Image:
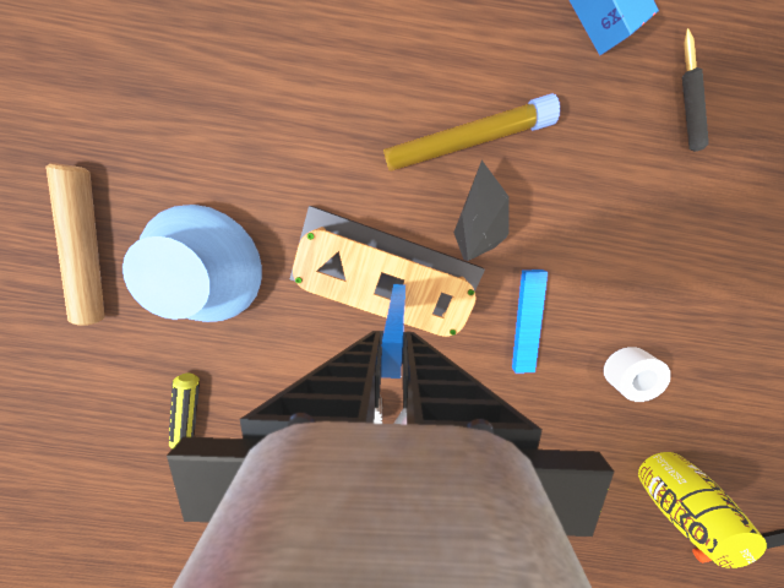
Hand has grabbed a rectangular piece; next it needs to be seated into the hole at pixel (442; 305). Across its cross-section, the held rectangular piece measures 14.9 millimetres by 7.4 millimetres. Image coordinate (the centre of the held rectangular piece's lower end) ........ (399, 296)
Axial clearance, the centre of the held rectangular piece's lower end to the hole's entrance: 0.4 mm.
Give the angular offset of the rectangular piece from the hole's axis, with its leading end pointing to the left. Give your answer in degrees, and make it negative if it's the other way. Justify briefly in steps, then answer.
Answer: Leading end at (399, 296)
50 mm back along its center line: (395, 328)
If it were straight, that would be at (400, 330)
The difference has a component of 4.4 px to the left
At about 2.16 px/mm, that's 4.4 / 2.16 = 2.0 mm
Its rear end leans asin(2.0 / 50) = 2° that way, so its leading end points to the right
Answer: -2

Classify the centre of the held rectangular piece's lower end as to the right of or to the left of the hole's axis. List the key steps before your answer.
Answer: Leading end at (399, 296), hole at (442, 305)
Gap along the axis ≈ 0.4 mm
Pushed straight in, it lands at (399, 295)
Its miss has a component of 40.2 px to the left
Scale that way ≈ 1.62 px/mm
Offset = 40.2 / 1.62 = 24.8 mm
Answer: left

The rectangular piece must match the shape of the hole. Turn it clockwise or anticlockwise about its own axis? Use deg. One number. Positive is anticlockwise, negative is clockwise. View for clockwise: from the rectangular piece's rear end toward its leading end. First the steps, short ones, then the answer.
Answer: Across its leading end, its midline runs from (393, 295) to (405, 296)
Matched to the hole, that would run from (393, 294) to (404, 298)
So it's rolled about 18° anticlockwise
Answer: -18

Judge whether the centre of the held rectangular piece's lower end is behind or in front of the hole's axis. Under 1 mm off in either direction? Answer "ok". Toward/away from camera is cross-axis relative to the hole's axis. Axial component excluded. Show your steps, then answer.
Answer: Leading end at (399, 296), hole at (442, 305)
Gap along the axis ≈ 0.4 mm
Pushed straight in, it lands at (399, 295)
Its miss has a component of 19.1 px toward the viewer
Scale that way ≈ 1.52 px/mm
Offset = 19.1 / 1.52 = 12.6 mm
Answer: in front

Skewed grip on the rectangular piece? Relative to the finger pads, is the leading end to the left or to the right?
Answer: right

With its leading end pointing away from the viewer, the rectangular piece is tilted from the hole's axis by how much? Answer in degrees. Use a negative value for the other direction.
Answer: 1

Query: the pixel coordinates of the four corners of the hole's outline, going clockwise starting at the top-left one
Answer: (441, 292), (454, 296), (444, 319), (431, 314)

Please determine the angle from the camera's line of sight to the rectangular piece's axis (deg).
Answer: 18°

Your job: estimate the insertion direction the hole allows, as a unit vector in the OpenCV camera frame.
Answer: [0.01, -0.31, 0.95]

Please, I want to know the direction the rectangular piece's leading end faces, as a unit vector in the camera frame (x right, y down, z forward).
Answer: [0.06, -0.29, 0.95]

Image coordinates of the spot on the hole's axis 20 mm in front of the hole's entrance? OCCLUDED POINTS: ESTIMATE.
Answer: (447, 318)

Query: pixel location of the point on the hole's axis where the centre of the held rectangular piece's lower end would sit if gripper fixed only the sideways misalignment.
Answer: (442, 306)
